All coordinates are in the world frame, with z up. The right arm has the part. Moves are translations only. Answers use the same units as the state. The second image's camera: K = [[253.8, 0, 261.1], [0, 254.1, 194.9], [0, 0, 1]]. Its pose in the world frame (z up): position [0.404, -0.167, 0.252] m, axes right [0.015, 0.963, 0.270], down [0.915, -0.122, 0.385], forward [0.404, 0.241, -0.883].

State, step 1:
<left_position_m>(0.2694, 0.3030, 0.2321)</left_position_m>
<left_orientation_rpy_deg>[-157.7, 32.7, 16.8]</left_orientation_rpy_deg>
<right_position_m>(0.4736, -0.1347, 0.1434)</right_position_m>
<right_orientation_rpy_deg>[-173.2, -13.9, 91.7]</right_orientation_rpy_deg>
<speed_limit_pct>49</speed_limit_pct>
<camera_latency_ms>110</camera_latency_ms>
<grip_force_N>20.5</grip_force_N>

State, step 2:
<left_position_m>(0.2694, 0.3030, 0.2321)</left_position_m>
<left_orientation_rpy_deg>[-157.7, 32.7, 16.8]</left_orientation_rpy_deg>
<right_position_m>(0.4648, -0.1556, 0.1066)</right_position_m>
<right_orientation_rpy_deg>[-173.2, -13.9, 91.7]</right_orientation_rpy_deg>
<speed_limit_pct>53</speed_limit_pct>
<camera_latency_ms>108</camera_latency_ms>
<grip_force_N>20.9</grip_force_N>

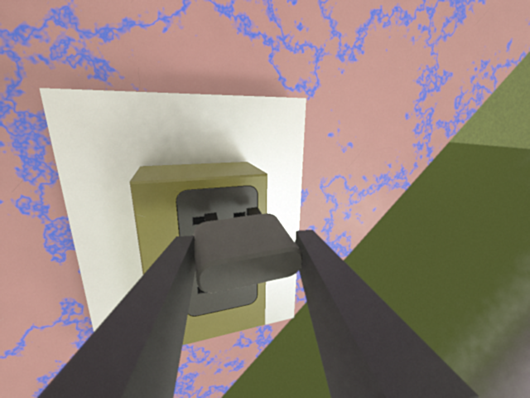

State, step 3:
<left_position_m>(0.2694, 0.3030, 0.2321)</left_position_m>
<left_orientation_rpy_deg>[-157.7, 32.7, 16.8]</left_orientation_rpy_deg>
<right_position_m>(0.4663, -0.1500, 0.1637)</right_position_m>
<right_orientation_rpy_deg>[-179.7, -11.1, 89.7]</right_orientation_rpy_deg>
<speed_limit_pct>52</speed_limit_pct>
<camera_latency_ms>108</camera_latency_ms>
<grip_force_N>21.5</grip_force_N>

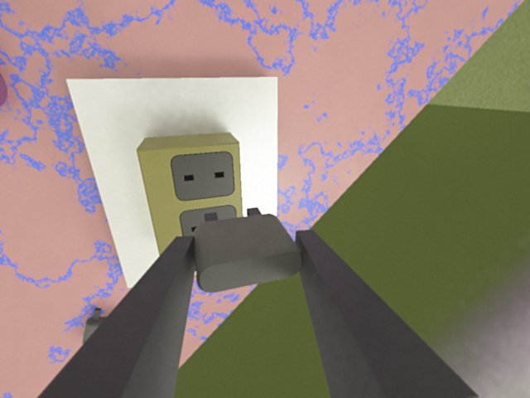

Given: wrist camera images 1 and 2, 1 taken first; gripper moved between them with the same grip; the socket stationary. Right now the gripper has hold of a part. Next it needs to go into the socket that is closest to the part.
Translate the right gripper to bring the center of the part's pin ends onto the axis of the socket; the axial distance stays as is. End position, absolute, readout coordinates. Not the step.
(0.4660, -0.1598, 0.1637)
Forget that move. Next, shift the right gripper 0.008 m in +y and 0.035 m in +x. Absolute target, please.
(0.5013, -0.1420, 0.1637)
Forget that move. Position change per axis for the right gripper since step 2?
(0.0015, 0.0056, 0.0571)
